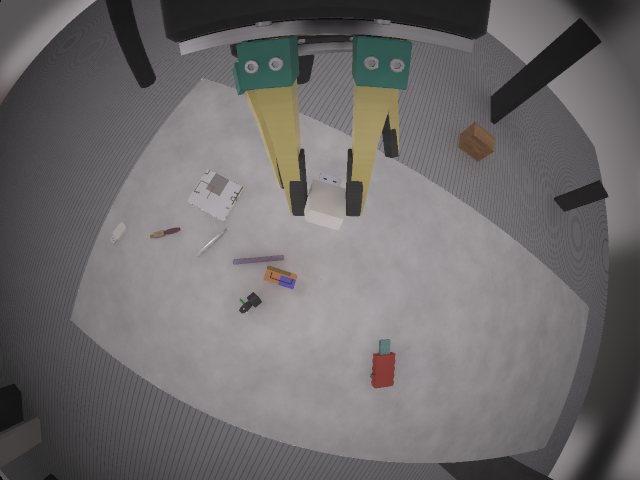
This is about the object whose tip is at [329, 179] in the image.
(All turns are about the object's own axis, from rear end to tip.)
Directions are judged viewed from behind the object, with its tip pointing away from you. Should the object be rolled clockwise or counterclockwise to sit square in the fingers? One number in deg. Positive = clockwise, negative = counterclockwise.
-17
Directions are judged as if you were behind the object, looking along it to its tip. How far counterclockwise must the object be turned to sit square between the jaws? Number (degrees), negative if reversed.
17
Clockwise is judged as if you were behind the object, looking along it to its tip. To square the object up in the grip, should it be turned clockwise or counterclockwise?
counterclockwise
